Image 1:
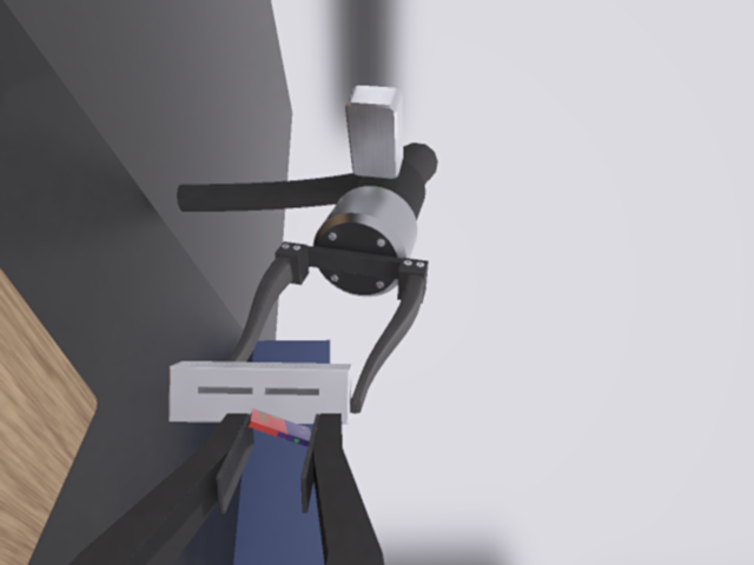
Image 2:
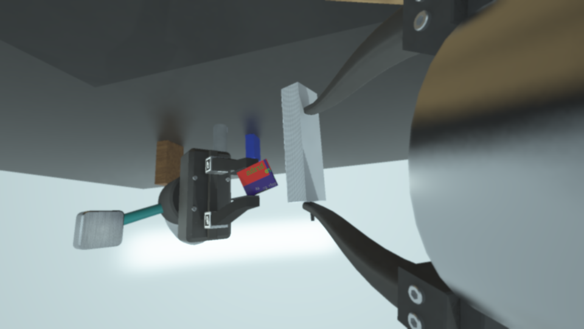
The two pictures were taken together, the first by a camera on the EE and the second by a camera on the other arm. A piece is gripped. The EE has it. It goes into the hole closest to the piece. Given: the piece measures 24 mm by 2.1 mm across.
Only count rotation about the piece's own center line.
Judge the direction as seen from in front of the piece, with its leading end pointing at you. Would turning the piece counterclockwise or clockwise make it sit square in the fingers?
Clockwise

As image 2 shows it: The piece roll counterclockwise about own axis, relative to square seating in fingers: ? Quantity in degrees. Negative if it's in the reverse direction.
20.6
